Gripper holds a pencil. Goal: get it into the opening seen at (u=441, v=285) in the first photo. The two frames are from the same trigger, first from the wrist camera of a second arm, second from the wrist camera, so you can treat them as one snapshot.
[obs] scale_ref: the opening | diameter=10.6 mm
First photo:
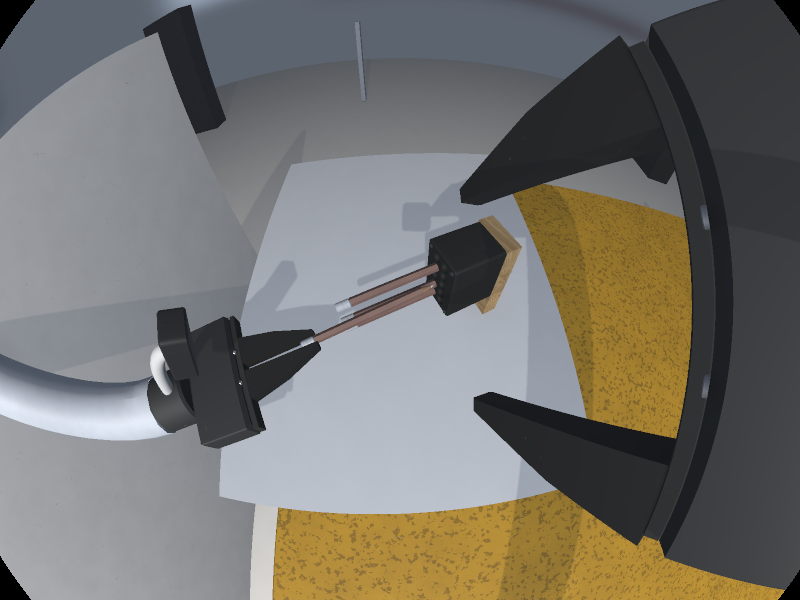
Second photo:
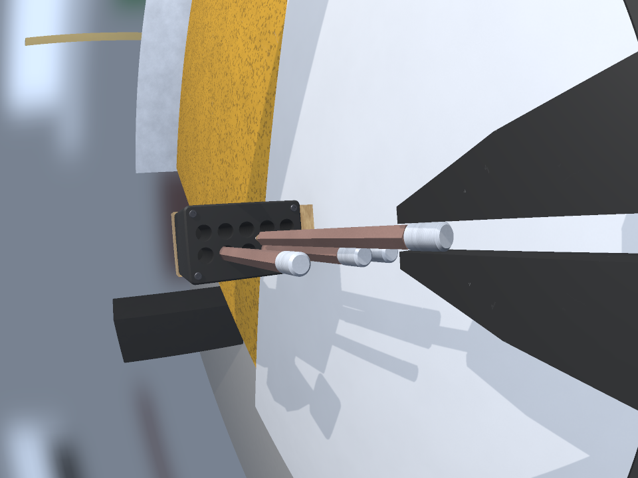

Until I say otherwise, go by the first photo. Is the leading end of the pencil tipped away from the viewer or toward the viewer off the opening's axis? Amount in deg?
Toward, 3°
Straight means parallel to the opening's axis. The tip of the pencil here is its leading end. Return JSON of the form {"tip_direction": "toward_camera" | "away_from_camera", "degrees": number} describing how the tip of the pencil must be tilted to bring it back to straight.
{"tip_direction": "away_from_camera", "degrees": 3}
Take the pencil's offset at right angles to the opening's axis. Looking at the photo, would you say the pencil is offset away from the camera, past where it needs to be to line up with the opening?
Yes
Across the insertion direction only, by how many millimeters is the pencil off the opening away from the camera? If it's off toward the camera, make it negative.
+5.8 mm
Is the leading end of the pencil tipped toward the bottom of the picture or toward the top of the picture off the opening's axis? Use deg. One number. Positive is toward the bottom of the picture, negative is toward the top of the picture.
-1
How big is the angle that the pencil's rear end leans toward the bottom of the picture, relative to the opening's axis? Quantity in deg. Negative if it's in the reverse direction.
+1
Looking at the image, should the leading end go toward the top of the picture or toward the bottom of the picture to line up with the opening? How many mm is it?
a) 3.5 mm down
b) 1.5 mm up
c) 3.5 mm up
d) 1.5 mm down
a
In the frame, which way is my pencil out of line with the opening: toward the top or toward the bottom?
top
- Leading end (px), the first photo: (433, 285)
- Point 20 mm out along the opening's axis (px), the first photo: (424, 292)
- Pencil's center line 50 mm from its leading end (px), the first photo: (389, 305)
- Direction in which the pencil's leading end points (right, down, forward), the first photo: [0.90, -0.41, 0.17]
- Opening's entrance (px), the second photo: (246, 229)
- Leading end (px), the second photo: (255, 238)
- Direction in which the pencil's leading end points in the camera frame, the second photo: [-0.53, 0.00, 0.85]
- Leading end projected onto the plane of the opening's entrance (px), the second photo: (252, 238)
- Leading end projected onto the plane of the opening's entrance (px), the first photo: (438, 283)
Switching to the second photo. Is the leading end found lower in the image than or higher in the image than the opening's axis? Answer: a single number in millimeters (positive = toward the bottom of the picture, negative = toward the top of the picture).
+5.7
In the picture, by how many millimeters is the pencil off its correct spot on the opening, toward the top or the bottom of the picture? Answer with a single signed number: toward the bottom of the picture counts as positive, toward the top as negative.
+5.7 mm
